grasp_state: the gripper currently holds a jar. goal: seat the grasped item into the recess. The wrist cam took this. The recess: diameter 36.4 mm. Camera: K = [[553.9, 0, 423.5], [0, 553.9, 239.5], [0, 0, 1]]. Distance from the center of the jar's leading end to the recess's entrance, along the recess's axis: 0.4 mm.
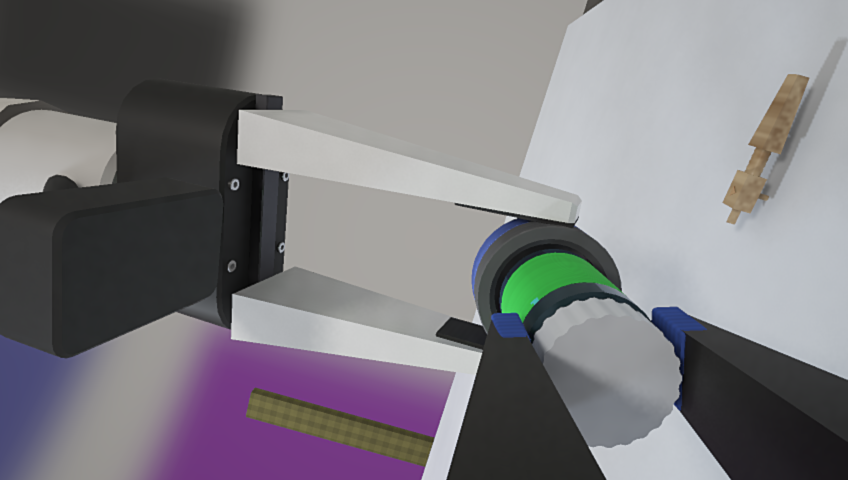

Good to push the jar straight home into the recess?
Yes. It's lined up and straight, so slide it straight in.
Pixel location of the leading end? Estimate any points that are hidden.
(549, 297)
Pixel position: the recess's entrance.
(549, 297)
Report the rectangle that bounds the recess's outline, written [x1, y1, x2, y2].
[495, 245, 603, 347]
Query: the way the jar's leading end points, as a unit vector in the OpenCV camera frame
[0.01, -0.21, 0.98]
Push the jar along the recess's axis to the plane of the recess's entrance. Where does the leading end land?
(549, 296)
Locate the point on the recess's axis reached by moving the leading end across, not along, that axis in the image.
(549, 298)
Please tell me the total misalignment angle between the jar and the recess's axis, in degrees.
0.2°
